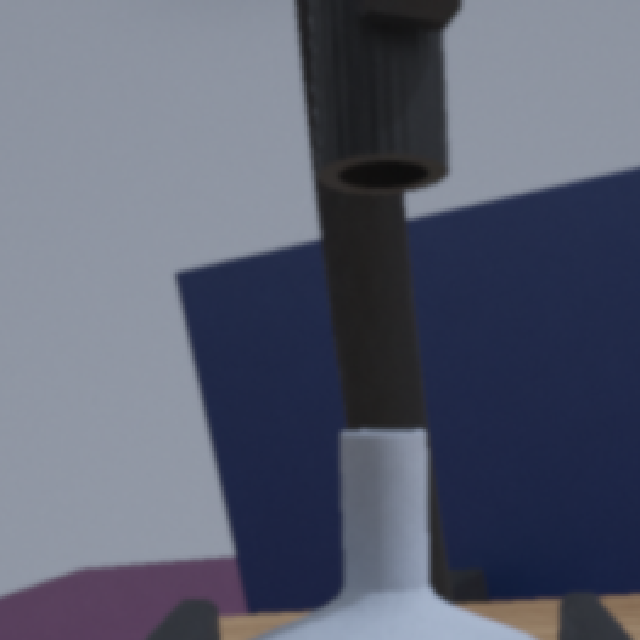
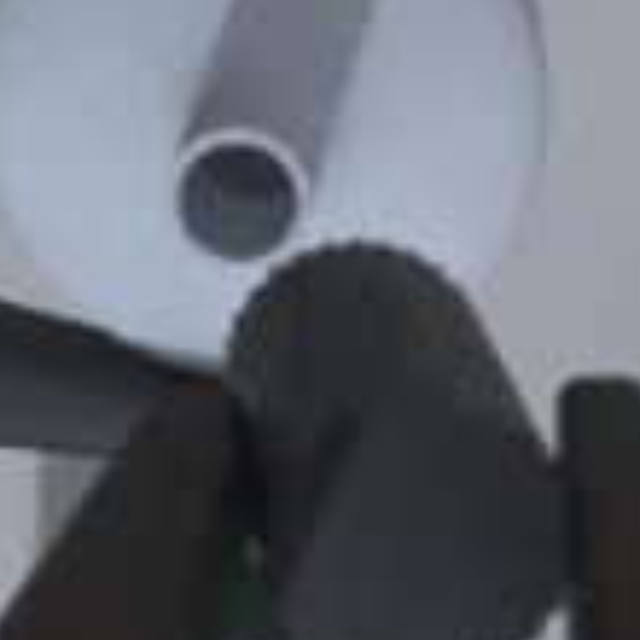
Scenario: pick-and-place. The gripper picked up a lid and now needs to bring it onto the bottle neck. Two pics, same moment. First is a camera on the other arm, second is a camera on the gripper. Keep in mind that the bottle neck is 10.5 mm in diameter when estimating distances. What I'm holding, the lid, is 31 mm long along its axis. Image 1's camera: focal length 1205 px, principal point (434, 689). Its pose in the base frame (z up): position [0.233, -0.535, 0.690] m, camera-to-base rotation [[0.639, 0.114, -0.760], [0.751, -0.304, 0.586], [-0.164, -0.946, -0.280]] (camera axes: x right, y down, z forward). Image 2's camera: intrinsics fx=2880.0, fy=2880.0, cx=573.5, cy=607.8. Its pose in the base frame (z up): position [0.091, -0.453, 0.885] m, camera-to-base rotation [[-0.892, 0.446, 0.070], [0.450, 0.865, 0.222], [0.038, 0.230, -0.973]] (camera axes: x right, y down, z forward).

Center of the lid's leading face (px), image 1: (383, 175)
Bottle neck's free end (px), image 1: (383, 431)
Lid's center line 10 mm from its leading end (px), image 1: (379, 90)
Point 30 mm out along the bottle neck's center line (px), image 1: (377, 168)
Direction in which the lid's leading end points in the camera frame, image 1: [0.04, 0.99, 0.11]
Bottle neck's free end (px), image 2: (237, 202)
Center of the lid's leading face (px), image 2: (355, 368)
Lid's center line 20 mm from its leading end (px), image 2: (395, 477)
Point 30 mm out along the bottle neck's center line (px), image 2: (203, 324)
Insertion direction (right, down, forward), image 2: [-0.04, -0.38, 0.92]
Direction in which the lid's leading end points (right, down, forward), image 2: [-0.18, -0.37, 0.91]
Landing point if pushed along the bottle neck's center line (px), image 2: (369, 237)
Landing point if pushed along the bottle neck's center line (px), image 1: (389, 428)
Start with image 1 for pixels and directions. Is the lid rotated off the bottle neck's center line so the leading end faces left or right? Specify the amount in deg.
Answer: 2 degrees right
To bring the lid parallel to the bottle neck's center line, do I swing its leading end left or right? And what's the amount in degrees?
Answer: 2 degrees left
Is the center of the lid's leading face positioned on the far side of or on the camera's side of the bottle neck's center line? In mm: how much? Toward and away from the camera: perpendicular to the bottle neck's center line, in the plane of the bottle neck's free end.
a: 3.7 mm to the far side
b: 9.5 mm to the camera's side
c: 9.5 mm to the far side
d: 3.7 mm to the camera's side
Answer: c
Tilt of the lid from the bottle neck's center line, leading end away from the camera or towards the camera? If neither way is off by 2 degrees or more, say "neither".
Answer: Towards
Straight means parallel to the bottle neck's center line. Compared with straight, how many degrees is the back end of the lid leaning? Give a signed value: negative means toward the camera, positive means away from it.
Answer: +8°
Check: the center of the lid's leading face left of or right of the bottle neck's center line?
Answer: Right
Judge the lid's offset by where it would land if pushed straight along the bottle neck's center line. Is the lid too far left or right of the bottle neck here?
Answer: right
